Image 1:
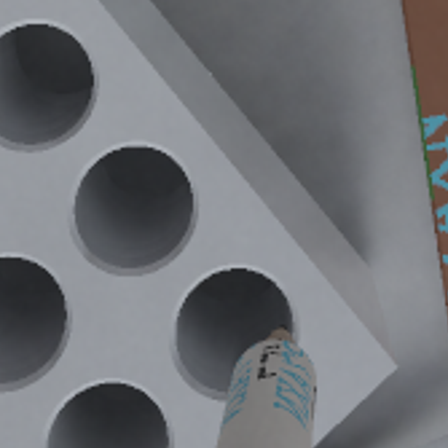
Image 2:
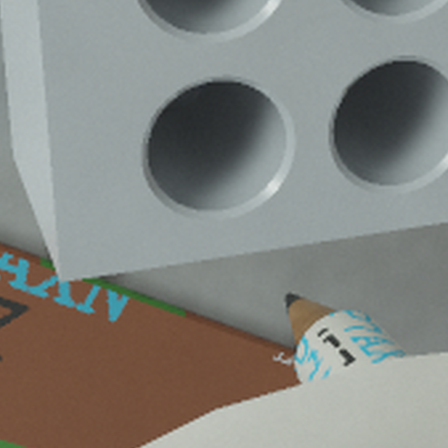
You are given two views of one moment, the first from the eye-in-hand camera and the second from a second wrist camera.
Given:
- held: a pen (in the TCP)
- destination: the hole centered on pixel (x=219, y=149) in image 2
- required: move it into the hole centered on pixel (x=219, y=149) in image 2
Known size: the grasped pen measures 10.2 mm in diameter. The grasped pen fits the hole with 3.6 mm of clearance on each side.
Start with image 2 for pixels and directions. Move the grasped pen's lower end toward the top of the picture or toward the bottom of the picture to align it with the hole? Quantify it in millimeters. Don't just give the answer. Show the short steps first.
Leading end at [289, 297], hole at [219, 149]
Gap along the axis ≈ 21.9 mm
Pushed straight in, it lands at [241, 221]
Its miss has a component of 75.4 px toward the bottom of the picture
Scale that way ≈ 7.25 px/mm
Offset = 75.4 / 7.25 = 10.4 mm
Answer: 10.4 mm up
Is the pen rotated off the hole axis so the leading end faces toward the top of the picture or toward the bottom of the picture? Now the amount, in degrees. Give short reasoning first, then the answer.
Leading end at [289, 297]
10 mm back along its center line: [318, 330]
If it were straight, that would be at [314, 337]
The difference has a component of 5.4 px toward the top of the picture
At about 7.89 px/mm, that's 5.4 / 7.89 = 0.7 mm
Its tail end leans asin(0.7 / 10) = 4° that way, so its leading end points toward the bottom of the picture
Answer: 4° down
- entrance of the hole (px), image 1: [234, 332]
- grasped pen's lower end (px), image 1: [282, 328]
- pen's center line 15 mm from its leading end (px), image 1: [275, 377]
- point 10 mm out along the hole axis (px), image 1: [233, 360]
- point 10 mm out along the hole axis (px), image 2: [240, 179]
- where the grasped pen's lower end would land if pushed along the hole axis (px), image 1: [278, 270]
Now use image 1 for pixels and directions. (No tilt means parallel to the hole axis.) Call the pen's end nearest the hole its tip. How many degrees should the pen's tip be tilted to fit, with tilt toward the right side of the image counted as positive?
-5°
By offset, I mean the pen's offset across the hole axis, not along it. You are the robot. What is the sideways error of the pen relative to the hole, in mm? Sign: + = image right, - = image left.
+6.7 mm
